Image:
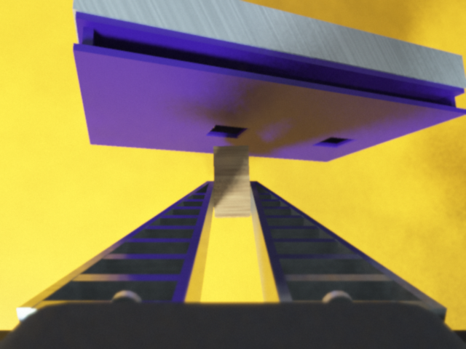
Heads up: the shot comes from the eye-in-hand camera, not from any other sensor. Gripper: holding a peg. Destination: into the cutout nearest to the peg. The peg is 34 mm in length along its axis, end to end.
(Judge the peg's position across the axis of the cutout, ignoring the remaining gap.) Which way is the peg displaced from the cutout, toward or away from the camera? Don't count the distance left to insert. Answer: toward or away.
toward
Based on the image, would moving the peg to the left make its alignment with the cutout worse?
No
